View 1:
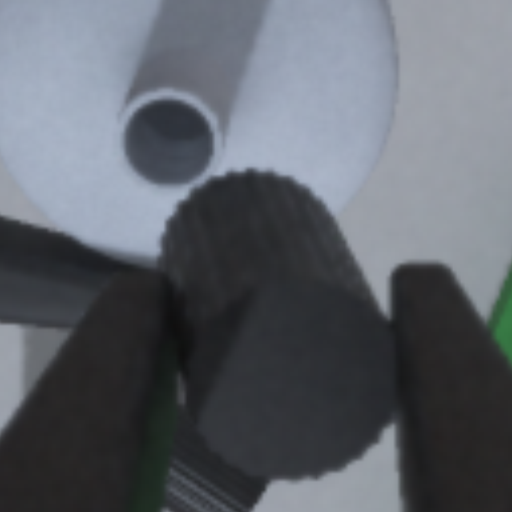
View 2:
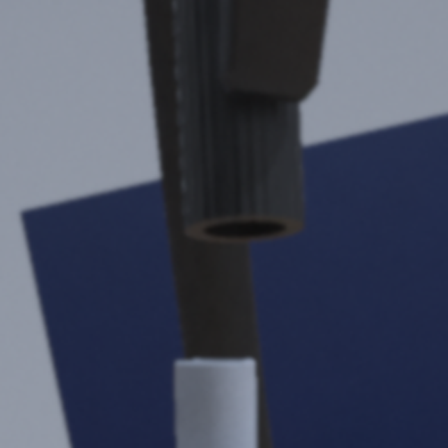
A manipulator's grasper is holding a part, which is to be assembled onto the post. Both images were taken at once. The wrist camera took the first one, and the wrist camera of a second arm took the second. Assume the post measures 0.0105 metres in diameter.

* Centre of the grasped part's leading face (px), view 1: (250, 257)
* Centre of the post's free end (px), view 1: (168, 142)
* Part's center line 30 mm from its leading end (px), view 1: (293, 376)
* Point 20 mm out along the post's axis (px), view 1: (152, 200)
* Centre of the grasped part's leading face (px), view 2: (244, 229)
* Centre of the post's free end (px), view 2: (214, 361)
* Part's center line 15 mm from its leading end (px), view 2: (239, 113)
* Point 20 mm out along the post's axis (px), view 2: (211, 198)
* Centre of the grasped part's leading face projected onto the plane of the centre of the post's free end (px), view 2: (246, 358)
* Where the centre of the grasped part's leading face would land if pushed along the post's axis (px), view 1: (256, 204)

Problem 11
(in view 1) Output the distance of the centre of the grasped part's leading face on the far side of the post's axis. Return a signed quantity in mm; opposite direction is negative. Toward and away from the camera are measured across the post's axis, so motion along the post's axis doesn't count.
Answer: 4

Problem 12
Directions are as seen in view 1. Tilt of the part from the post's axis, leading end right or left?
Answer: Left

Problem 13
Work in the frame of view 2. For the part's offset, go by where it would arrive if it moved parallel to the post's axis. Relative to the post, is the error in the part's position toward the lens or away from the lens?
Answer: Away from the lens

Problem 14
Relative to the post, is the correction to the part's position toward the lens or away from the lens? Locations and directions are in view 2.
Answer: Toward the lens
